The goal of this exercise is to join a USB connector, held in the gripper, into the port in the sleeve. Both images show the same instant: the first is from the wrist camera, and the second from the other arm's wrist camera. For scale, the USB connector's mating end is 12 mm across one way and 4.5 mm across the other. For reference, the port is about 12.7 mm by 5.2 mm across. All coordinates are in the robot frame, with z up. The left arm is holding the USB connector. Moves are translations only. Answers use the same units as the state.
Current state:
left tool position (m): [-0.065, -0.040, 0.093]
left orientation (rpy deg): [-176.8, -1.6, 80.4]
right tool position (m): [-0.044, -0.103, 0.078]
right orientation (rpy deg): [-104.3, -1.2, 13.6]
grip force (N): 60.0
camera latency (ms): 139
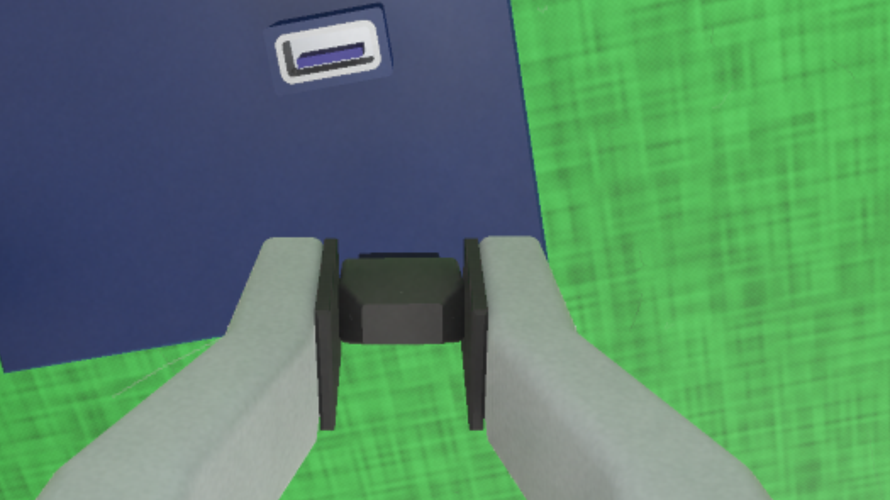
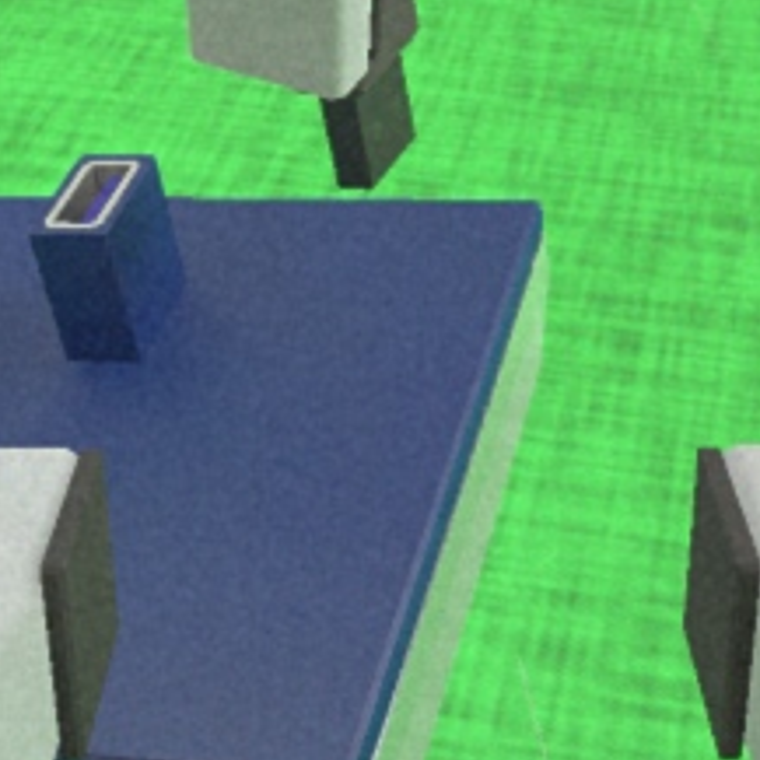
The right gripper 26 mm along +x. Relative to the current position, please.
[0.026, 0.000, 0.000]
